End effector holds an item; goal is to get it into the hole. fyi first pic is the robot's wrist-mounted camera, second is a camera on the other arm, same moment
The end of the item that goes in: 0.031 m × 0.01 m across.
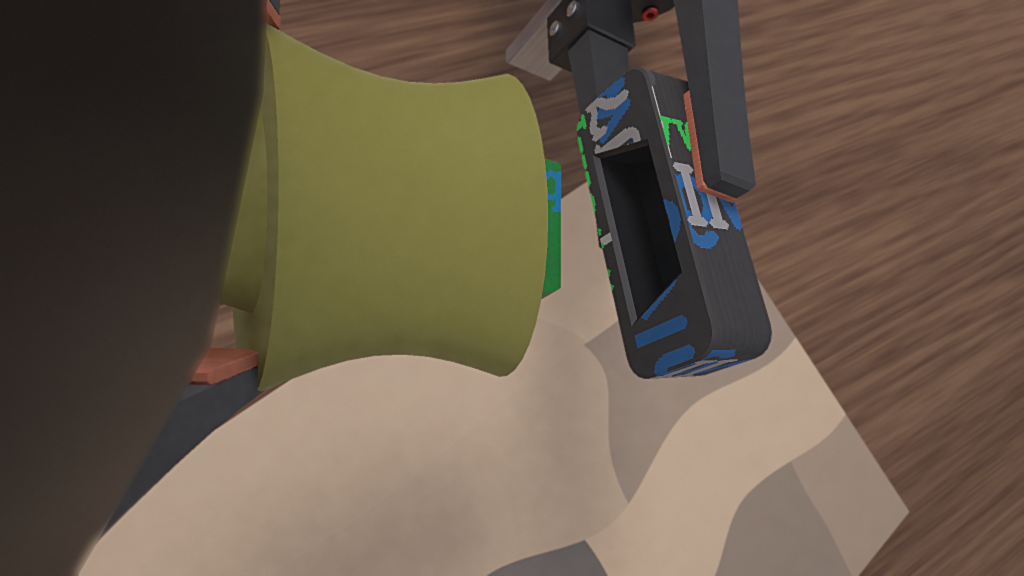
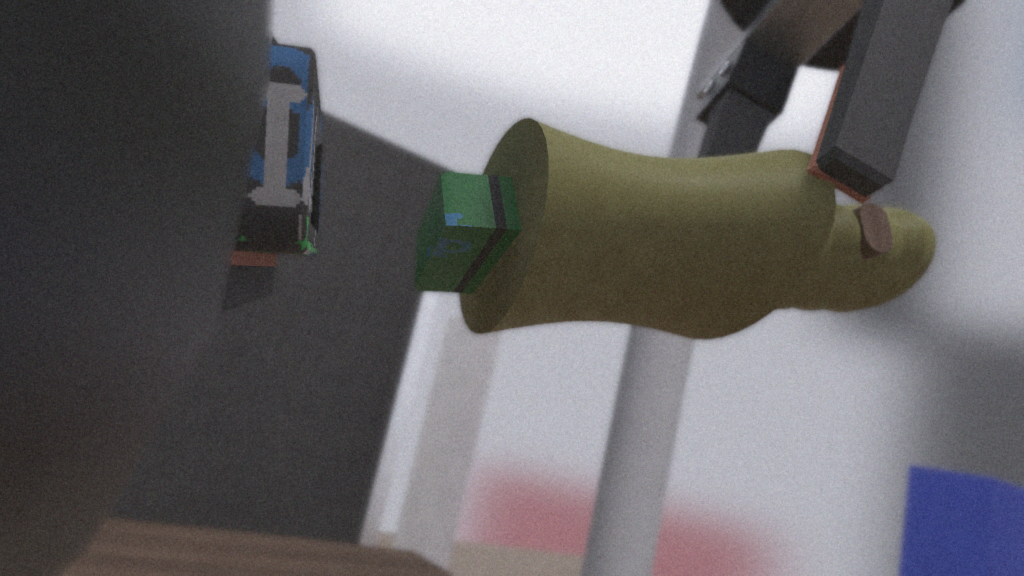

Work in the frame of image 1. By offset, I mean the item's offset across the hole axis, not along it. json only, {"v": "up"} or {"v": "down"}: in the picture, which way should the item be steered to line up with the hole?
{"v": "up"}

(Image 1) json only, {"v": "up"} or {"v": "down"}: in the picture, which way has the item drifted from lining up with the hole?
{"v": "down"}

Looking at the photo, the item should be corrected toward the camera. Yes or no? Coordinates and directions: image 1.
Yes

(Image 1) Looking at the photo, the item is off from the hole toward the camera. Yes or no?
No

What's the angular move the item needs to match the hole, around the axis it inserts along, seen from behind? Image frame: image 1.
19.6 degrees counterclockwise

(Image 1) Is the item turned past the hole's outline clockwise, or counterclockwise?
clockwise
